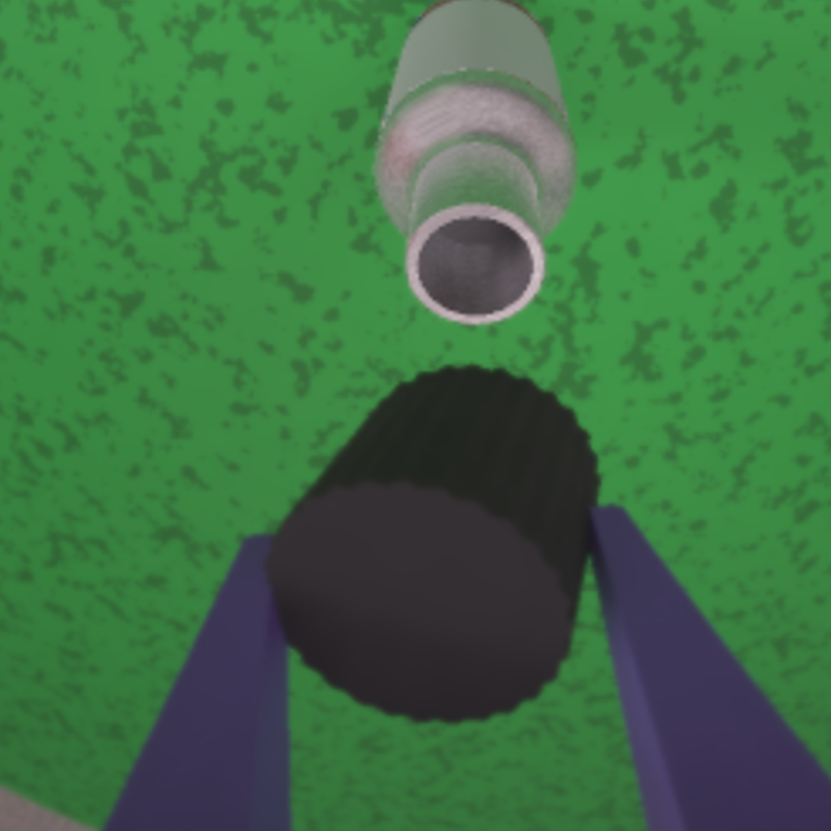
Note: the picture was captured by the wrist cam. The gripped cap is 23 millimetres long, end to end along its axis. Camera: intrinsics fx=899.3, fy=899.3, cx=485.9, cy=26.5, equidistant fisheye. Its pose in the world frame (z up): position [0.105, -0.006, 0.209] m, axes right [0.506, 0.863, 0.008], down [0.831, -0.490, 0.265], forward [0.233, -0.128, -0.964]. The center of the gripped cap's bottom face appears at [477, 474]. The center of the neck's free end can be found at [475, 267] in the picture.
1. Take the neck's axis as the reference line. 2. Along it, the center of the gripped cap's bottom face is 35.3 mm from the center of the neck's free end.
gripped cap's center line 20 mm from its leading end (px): [422, 592]
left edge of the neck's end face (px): [404, 267]
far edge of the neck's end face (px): [475, 325]
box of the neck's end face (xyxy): [404, 205, 545, 325]
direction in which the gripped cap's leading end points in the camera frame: [0.20, 0.00, 0.98]
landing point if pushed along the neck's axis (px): [477, 283]

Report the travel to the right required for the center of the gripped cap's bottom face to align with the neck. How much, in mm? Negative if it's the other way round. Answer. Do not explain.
-0.3

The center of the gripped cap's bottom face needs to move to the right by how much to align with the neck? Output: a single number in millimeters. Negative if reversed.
-0.3

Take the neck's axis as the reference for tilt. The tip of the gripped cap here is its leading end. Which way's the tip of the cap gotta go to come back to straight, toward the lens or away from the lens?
Toward

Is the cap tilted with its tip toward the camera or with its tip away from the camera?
It's tilted 15.3° with its tip away from the camera.

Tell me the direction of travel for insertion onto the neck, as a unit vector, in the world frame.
[0.00, 0.00, -1.00]

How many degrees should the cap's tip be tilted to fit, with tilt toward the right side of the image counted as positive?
-11.8°

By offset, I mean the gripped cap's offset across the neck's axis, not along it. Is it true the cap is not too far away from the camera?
No

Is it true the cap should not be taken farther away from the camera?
Yes

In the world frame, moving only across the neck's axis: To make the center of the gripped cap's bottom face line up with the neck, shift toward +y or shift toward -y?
+y

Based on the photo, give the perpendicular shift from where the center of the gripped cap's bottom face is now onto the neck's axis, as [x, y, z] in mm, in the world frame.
[-2.2, 1.0, 0.0]
